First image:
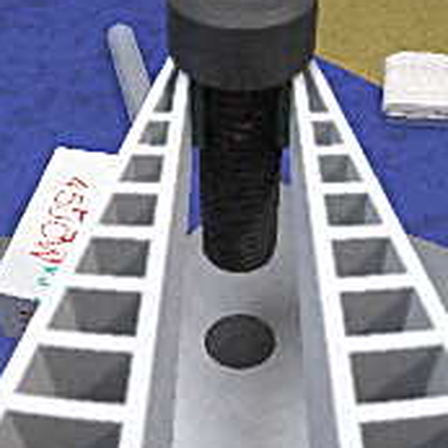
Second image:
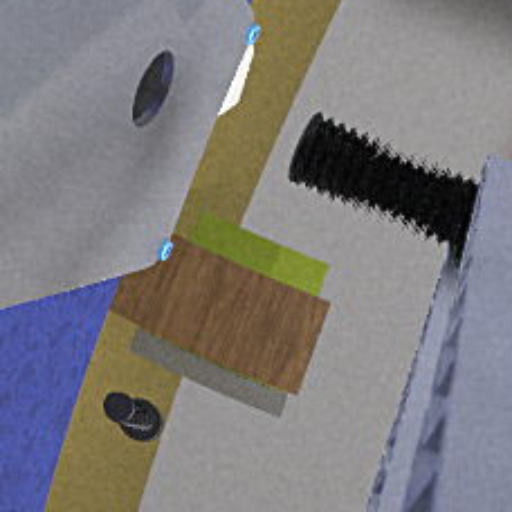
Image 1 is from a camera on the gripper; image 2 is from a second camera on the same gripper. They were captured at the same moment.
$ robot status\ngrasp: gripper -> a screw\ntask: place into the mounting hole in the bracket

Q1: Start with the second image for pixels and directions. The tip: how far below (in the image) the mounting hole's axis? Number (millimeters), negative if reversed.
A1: -1.9
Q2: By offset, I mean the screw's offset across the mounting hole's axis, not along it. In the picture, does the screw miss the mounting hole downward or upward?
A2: It misses upward in the picture.
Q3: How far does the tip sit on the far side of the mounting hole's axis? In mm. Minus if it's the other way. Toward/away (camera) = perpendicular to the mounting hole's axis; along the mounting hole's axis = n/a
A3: 2.6
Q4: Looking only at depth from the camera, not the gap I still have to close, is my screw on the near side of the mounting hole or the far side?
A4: It's on the far side.
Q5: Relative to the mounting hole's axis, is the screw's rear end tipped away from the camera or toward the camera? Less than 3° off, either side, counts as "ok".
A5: ok
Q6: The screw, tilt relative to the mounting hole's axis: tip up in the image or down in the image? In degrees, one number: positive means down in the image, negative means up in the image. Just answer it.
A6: -1.8
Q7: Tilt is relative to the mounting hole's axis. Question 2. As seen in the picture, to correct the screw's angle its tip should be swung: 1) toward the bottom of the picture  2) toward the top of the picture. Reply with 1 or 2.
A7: 1
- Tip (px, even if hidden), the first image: [239, 246]
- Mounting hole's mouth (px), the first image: [240, 341]
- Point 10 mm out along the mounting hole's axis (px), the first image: [240, 318]
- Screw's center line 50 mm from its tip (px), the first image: [241, 67]
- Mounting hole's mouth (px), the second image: [154, 89]
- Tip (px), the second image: [303, 145]
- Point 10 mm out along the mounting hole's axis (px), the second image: [194, 108]
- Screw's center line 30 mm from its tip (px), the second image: [440, 204]
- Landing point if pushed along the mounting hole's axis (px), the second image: [161, 82]
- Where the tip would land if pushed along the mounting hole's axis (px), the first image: [239, 330]
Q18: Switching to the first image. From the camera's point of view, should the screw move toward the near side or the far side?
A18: Toward the near side.
